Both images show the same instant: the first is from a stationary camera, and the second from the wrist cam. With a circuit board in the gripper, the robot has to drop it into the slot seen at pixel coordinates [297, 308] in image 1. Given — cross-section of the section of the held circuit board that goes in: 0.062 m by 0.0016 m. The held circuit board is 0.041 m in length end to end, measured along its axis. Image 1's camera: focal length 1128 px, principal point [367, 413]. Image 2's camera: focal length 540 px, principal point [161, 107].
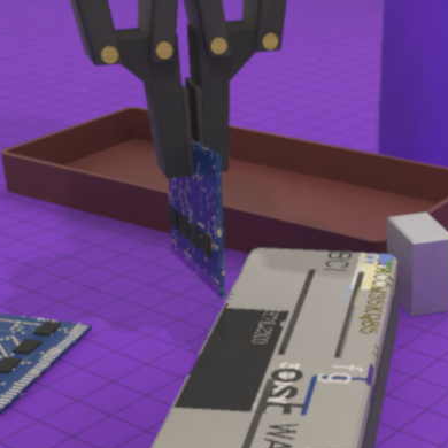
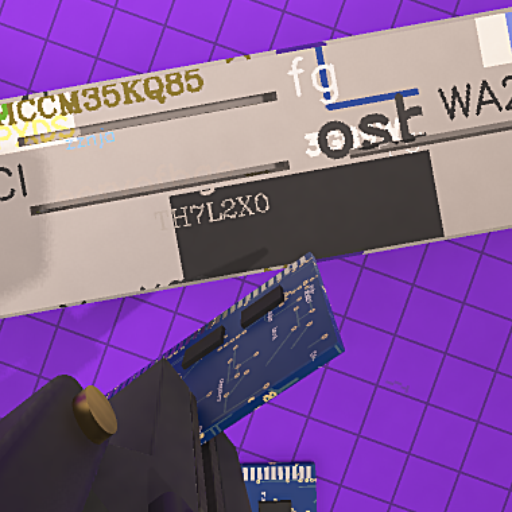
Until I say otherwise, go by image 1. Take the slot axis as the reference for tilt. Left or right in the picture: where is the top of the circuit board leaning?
Right
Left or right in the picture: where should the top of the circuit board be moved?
Left
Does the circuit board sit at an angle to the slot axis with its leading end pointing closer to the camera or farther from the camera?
Closer
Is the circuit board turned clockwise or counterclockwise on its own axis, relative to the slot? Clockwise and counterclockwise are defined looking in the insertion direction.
Counterclockwise
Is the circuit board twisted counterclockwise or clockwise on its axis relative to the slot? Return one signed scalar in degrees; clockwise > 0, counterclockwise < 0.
-28
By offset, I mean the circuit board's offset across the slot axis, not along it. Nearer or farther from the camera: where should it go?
nearer
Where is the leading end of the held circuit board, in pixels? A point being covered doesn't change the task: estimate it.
[196, 273]
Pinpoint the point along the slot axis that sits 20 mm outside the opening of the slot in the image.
[296, 249]
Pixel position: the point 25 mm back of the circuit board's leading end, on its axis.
[193, 192]
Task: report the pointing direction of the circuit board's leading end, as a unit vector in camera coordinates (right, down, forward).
[-0.02, 0.93, 0.36]
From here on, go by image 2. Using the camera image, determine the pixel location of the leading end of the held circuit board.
[195, 335]
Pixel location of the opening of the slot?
[159, 188]
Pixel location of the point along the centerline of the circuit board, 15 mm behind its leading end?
[186, 371]
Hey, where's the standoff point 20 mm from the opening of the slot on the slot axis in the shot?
[158, 203]
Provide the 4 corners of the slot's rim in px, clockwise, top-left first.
[31, 206], [286, 160], [288, 169], [33, 215]
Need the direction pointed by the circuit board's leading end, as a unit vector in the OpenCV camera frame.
[0.18, -0.04, 0.98]
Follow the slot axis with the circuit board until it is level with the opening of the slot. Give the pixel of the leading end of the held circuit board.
[192, 315]
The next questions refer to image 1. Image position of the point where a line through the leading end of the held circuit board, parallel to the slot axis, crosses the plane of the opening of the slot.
[198, 307]
